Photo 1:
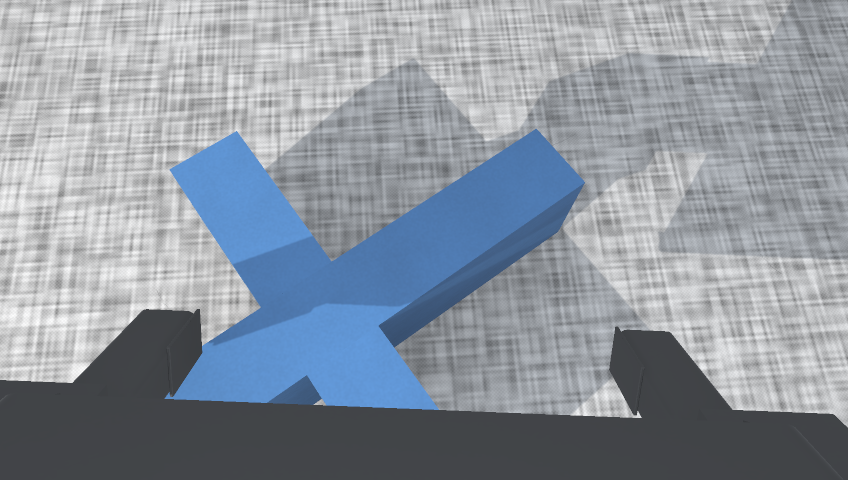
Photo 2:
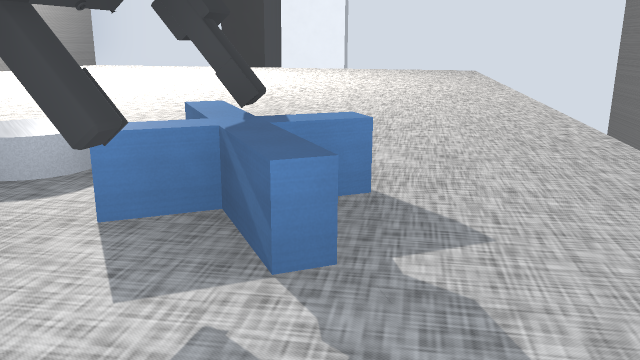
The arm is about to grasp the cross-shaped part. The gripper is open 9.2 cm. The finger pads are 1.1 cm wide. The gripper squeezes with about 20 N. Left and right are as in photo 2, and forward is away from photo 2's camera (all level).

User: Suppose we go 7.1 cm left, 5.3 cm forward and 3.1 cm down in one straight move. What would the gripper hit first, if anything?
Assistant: The cross-shaped part
